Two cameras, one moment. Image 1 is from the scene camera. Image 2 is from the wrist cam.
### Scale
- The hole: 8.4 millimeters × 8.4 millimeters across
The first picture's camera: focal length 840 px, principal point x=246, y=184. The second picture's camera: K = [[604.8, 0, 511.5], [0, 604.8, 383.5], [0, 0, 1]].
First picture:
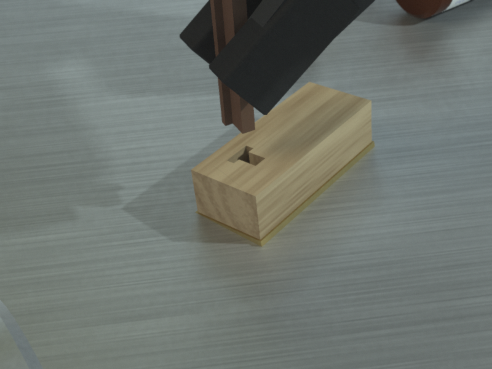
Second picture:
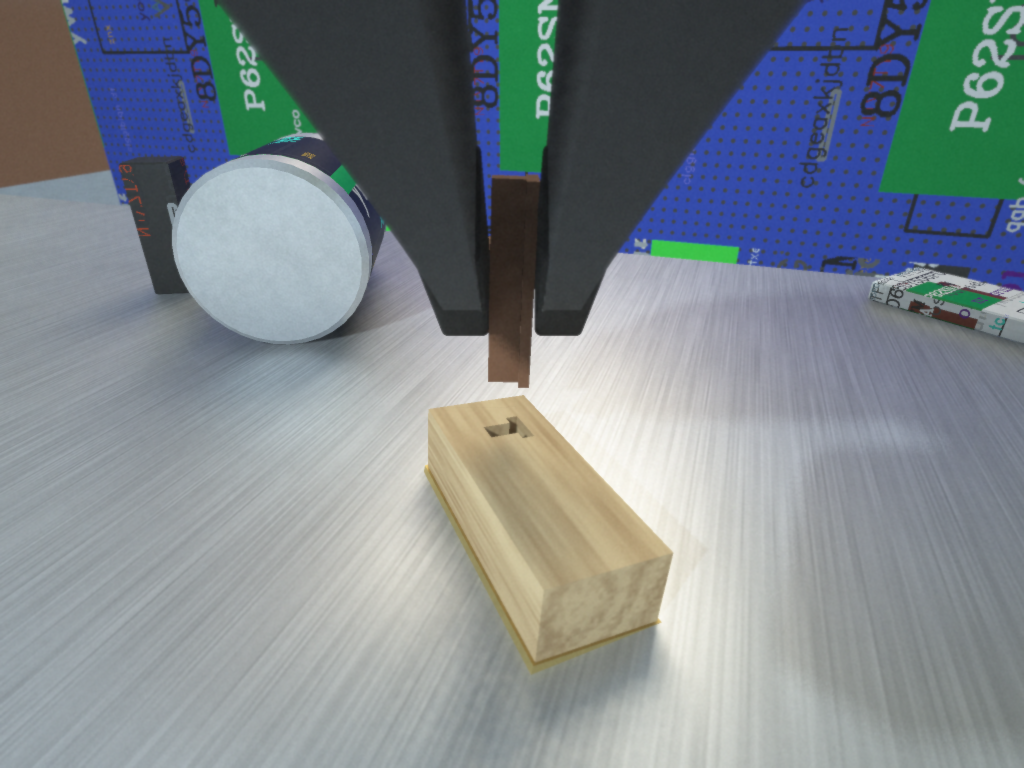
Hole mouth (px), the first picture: x=248, y=157
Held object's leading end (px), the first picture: x=242, y=124
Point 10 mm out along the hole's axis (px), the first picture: x=244, y=126
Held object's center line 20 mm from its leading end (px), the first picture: x=236, y=57
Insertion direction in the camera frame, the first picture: [0.09, 0.80, 0.59]
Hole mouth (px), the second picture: x=506, y=428
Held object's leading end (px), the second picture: x=508, y=378
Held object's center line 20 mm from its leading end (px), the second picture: x=511, y=279
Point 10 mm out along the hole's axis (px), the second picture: x=509, y=384
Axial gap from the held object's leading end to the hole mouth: 11 mm
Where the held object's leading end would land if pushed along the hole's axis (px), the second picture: x=504, y=426
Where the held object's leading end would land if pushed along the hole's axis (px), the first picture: x=246, y=159
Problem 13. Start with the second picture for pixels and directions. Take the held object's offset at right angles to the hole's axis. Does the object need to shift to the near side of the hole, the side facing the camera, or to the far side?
near
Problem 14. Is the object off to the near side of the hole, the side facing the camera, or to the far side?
far
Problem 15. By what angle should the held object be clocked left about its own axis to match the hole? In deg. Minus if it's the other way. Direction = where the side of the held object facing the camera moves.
-24.0
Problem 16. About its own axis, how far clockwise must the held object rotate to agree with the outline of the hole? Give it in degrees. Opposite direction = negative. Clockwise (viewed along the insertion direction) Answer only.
-24.0
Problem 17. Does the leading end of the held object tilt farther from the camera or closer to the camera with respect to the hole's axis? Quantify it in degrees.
1.0° farther
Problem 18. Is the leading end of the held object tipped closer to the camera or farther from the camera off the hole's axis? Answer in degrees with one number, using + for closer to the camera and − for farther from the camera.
-1.0
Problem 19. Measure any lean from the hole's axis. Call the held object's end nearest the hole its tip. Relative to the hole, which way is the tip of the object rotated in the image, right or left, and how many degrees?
Right, 1.8 degrees
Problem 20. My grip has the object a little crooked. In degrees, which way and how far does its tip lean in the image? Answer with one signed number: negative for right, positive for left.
-1.8°
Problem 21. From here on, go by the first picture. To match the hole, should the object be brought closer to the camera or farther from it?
Farther
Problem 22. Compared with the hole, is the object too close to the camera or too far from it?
Too close
